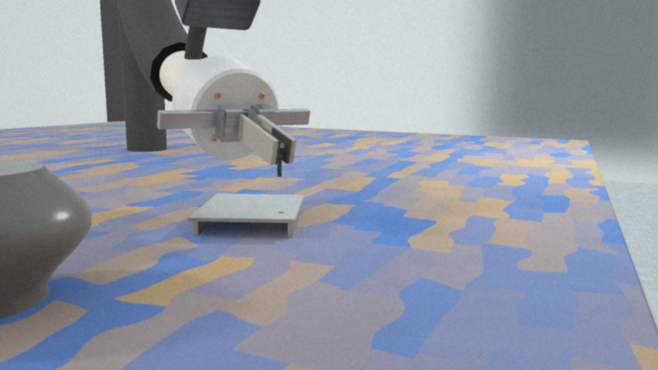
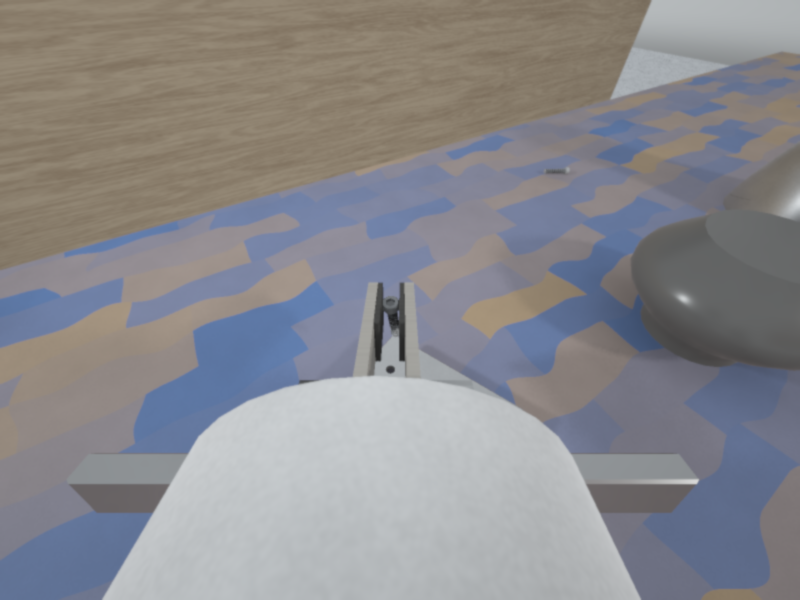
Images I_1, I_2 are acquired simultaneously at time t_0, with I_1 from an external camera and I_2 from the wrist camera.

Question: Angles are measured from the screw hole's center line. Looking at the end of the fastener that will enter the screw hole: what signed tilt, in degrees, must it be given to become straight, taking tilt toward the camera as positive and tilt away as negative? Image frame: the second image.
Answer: 6.9°

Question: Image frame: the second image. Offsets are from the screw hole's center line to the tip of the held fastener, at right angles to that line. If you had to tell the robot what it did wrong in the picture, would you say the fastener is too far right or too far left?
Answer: I'd say it's too far right.

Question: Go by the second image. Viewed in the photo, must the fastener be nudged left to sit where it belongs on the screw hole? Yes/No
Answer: Yes

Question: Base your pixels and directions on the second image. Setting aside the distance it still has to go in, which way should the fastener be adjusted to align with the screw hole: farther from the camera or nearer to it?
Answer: Nearer

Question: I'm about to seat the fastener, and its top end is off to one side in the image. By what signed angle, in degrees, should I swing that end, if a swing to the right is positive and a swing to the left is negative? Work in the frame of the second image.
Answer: 5.0°

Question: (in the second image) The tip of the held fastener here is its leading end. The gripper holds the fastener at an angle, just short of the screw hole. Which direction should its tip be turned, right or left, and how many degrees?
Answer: Left, 5.0 degrees

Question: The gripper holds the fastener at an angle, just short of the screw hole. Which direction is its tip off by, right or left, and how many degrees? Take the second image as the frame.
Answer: Right, 5.0 degrees
